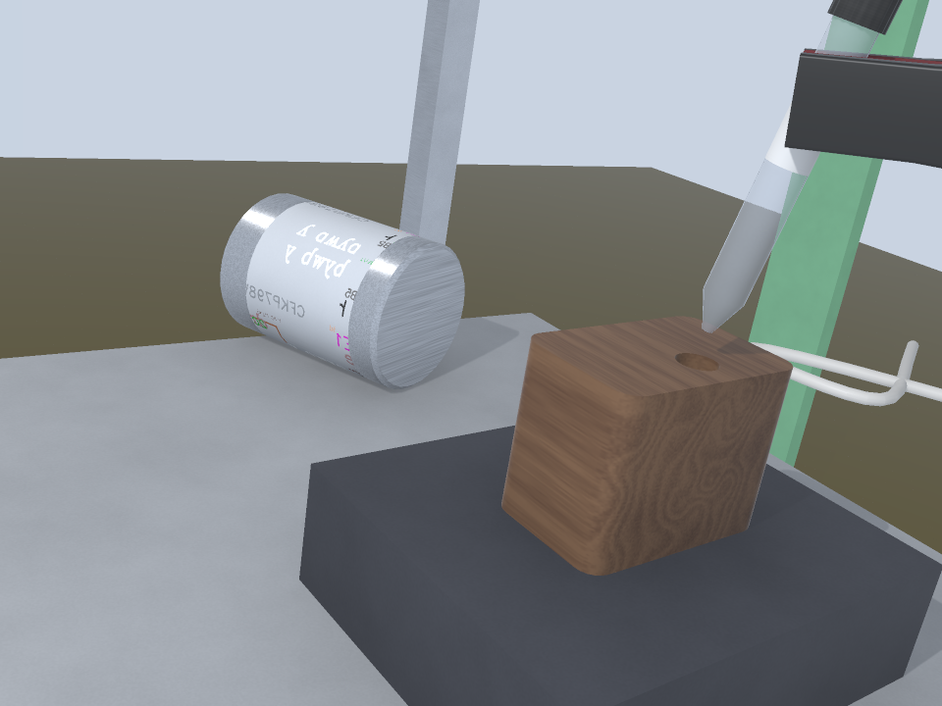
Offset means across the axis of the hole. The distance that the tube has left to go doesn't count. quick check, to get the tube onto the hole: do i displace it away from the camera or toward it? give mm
toward the camera, 3.2 mm
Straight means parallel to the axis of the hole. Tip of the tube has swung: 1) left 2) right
1
